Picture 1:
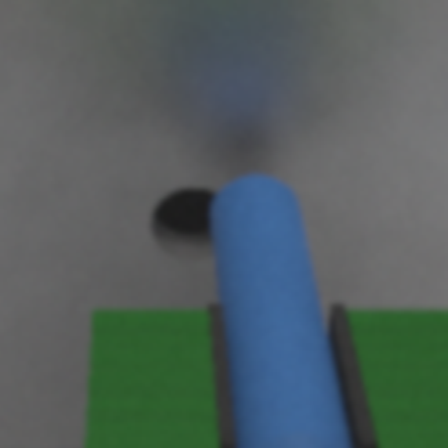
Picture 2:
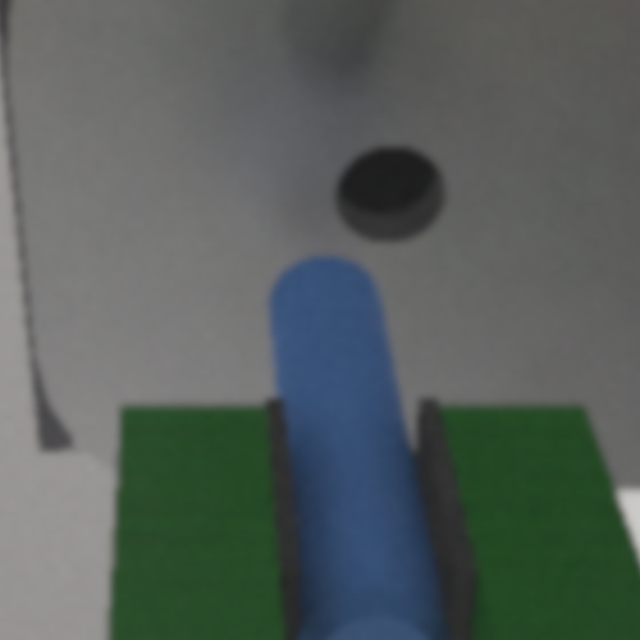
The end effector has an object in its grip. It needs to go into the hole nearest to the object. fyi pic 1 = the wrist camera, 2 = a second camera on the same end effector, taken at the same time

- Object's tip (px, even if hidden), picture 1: (254, 207)
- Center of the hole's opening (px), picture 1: (193, 223)
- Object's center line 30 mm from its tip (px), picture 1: (285, 412)
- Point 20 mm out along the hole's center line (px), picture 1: (201, 343)
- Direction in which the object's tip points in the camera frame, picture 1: [0.00, -0.39, 0.92]
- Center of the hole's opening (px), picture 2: (390, 195)
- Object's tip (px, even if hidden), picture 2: (323, 296)
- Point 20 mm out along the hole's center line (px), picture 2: (423, 334)
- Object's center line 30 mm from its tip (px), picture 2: (361, 558)
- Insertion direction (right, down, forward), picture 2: [0.00, -0.39, 0.92]
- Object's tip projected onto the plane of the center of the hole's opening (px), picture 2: (317, 256)
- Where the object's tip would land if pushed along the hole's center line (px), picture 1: (249, 176)
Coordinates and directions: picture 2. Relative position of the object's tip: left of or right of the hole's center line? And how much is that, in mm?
Left, 6.9 mm
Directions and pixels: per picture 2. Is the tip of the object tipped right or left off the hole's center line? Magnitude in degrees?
0°
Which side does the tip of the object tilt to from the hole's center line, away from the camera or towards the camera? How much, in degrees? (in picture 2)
0°
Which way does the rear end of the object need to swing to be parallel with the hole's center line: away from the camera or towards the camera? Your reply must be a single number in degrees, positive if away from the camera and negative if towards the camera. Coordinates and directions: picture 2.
0
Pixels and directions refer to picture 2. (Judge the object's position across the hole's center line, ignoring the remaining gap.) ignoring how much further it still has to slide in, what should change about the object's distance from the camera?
make it closer
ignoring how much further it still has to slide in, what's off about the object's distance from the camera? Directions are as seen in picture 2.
it's too far
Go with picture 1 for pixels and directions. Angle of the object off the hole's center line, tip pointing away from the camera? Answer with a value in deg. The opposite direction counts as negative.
0
